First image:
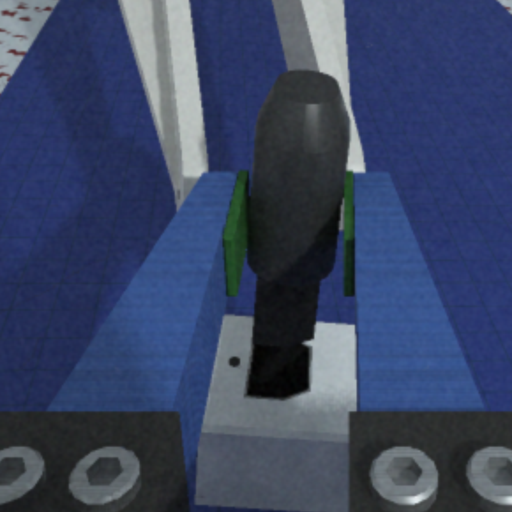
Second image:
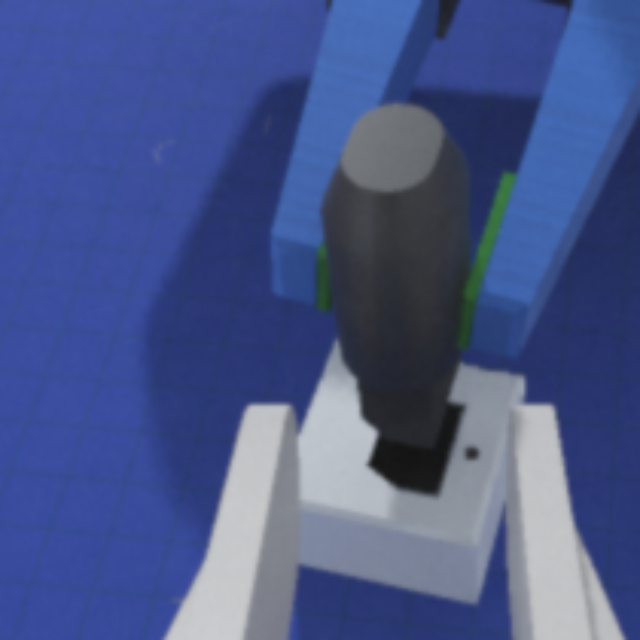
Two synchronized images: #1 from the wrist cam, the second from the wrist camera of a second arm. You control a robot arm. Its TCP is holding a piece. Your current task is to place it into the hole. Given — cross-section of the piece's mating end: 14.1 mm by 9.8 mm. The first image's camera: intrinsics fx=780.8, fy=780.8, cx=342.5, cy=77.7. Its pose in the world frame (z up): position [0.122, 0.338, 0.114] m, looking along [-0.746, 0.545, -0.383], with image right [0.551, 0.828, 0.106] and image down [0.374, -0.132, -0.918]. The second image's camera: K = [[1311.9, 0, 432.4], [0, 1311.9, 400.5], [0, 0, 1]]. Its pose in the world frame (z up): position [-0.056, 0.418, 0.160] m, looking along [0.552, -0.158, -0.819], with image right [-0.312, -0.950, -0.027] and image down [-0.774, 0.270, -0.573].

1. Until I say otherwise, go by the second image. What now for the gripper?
It's lined up and straight, so slide it straight in.
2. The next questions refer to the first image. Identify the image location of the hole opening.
(280, 366)
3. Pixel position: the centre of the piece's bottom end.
(285, 317)
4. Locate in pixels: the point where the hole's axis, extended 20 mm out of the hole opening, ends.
(289, 269)
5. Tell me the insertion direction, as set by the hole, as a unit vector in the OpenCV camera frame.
[-0.11, 0.92, 0.38]
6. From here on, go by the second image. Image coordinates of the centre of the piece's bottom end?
(410, 396)
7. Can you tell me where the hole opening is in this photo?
(413, 442)
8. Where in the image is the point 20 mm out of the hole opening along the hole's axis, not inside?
(406, 349)
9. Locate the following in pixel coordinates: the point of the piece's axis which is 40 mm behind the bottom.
(393, 161)
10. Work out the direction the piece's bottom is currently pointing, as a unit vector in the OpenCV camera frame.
[0.03, 0.58, 0.82]
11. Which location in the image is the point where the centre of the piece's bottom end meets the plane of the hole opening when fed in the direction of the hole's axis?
(413, 441)
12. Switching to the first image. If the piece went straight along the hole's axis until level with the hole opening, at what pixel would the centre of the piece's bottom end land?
(280, 366)
